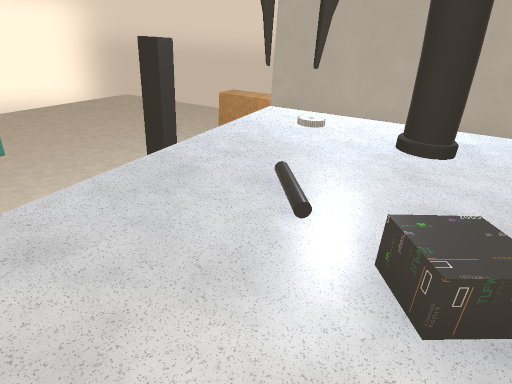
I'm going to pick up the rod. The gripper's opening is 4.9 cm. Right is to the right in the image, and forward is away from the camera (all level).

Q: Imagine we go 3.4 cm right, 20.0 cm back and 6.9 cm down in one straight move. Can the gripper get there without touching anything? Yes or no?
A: Yes
